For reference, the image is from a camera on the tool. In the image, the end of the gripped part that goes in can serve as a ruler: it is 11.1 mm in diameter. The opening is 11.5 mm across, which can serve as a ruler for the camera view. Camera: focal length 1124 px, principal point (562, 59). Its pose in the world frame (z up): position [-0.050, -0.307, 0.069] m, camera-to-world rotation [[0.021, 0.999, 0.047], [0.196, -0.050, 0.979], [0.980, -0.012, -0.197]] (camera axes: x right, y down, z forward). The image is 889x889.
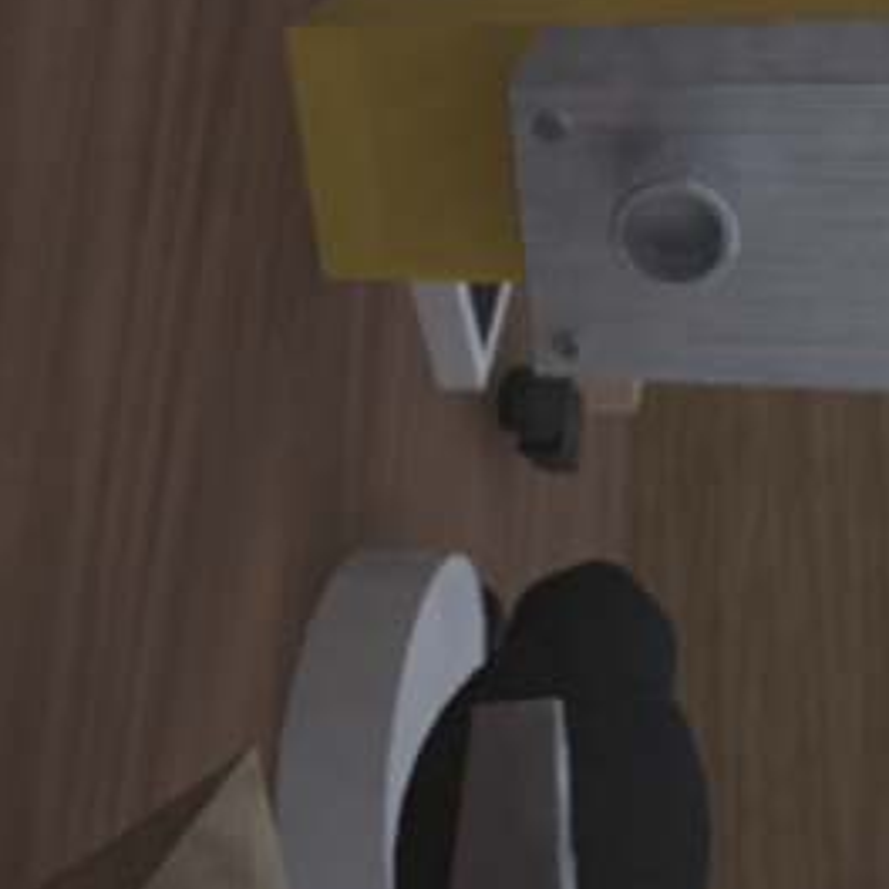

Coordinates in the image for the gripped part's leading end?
(602, 591)

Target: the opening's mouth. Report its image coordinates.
(672, 237)

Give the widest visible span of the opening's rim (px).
103

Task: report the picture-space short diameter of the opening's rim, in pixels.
91

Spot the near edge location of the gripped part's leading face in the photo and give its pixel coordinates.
(608, 561)

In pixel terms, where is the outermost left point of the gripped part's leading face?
(564, 581)

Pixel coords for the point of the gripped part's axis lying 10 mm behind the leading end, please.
(577, 717)

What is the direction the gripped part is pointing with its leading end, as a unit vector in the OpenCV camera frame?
[0.18, -0.31, 0.93]

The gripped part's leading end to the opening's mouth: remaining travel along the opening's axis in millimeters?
52.6 mm

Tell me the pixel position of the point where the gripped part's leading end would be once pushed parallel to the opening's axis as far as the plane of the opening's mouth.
(673, 237)

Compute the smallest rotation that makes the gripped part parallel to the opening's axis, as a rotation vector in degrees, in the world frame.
[0, 0, 0]

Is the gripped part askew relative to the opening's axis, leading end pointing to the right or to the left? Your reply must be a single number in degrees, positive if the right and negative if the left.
0

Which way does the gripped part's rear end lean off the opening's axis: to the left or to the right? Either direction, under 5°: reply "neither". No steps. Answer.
neither

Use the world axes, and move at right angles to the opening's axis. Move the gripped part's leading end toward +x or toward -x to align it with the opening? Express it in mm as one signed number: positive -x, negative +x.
0.0

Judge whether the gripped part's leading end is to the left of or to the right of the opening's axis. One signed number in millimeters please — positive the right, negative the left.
0.0
